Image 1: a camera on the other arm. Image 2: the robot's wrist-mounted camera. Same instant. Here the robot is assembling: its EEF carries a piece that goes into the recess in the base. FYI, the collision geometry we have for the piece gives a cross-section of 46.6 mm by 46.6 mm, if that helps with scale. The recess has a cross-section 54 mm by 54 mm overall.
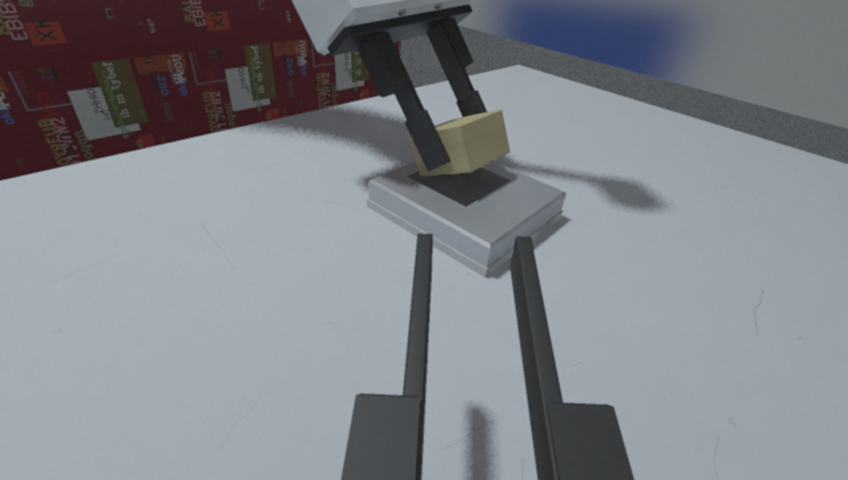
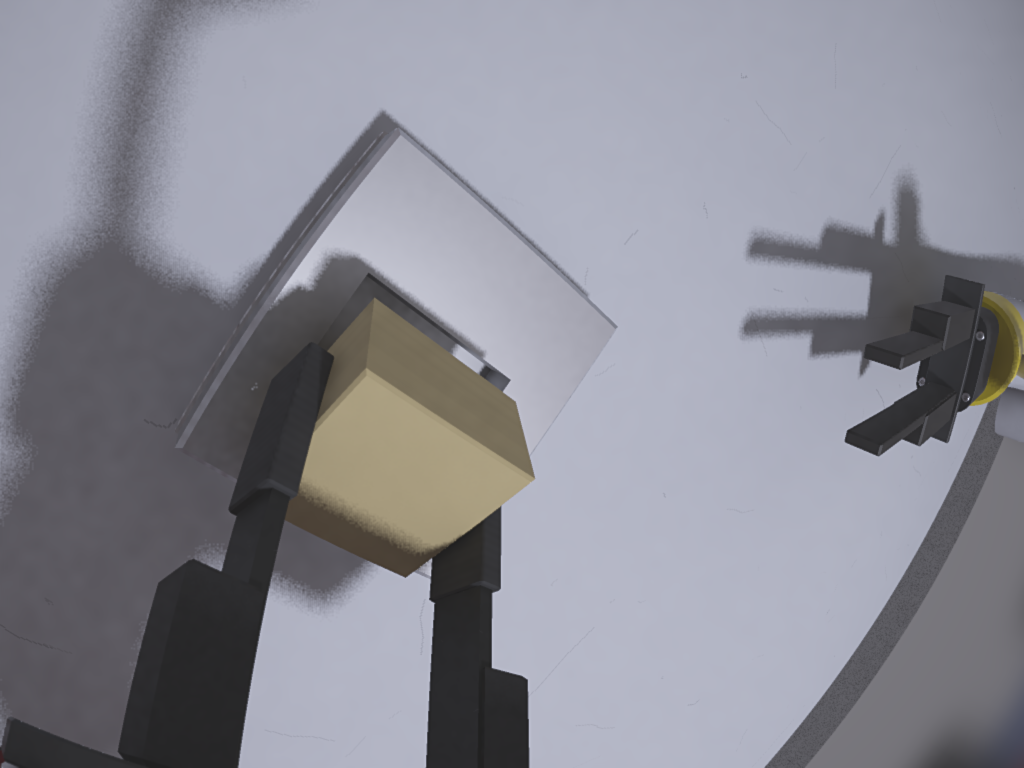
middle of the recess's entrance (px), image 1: [459, 178]
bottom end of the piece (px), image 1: [465, 164]
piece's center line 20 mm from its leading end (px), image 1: [458, 137]
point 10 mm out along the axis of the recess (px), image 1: [461, 166]
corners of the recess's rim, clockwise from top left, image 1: [406, 176], [453, 155], [511, 180], [466, 207]
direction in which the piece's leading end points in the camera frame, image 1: [0.26, 0.92, 0.31]
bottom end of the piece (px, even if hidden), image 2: [390, 409]
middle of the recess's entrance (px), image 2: [388, 408]
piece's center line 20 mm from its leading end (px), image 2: [388, 462]
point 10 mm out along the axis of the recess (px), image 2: [398, 419]
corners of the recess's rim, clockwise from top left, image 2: [368, 272], [511, 379], [410, 525], [255, 440]
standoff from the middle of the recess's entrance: 10 mm
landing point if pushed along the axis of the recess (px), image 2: [380, 399]
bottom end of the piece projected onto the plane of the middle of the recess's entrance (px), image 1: [463, 177]

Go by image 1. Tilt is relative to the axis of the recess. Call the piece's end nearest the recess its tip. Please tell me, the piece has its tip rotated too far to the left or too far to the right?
Too far to the right.

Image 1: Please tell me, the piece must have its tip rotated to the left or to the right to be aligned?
To the left.

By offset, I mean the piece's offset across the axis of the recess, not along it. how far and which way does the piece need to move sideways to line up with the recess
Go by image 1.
3 mm left

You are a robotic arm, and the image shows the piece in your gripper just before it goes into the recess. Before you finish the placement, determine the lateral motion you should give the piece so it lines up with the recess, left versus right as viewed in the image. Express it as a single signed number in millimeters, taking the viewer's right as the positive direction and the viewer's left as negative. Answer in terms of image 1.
-3 mm

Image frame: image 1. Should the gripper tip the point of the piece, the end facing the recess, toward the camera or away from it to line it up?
Away from it

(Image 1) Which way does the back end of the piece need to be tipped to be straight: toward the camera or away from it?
The back end needs to be tipped toward the camera.

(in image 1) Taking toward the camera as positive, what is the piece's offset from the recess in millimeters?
-2 mm

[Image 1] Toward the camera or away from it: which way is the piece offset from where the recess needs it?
Away
